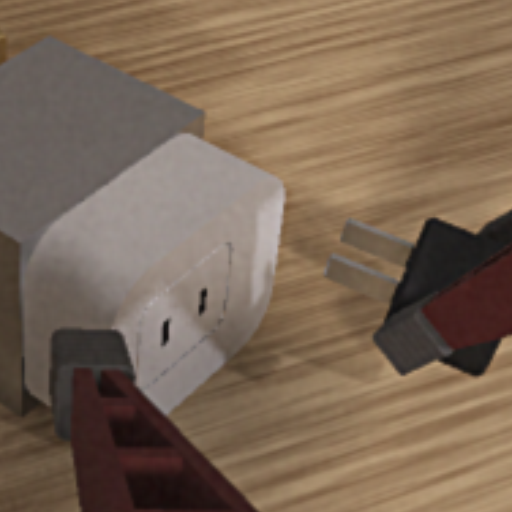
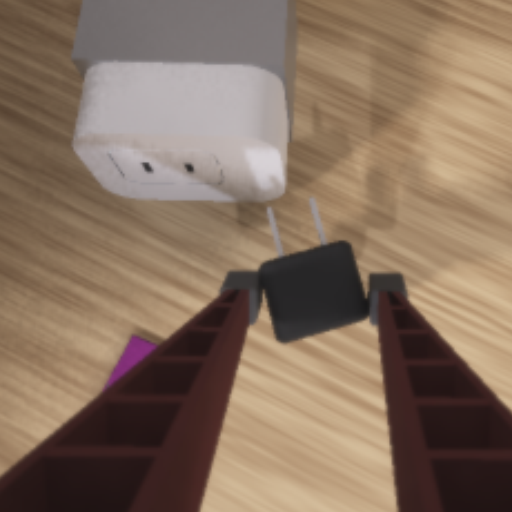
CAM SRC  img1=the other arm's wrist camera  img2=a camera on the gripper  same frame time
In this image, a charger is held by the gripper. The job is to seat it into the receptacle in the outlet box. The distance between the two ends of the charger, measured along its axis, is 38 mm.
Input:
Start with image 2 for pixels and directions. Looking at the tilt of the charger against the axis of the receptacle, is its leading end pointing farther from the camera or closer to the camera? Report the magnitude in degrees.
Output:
6 degrees closer
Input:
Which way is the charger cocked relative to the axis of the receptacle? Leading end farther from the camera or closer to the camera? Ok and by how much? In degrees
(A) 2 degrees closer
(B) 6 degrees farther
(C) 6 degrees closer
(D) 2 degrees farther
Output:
C
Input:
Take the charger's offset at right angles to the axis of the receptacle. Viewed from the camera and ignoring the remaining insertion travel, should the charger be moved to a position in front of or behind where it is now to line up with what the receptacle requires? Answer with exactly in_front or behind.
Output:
behind
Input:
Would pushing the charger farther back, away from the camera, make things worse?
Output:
No
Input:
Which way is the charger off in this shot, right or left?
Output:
It's off to the right.
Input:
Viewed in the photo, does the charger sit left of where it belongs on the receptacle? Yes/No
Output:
No
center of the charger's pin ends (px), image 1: (335, 246)
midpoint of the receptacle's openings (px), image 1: (184, 316)
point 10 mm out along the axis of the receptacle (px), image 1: (223, 339)
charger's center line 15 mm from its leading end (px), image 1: (401, 274)
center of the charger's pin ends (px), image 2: (290, 204)
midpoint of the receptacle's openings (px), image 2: (168, 167)
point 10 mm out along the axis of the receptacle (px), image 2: (164, 198)
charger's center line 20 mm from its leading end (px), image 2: (308, 270)
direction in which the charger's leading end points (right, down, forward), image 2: [-0.28, -0.93, 0.23]
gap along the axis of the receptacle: 12.2 mm
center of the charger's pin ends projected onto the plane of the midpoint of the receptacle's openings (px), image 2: (292, 167)
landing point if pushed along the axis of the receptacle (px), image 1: (288, 222)
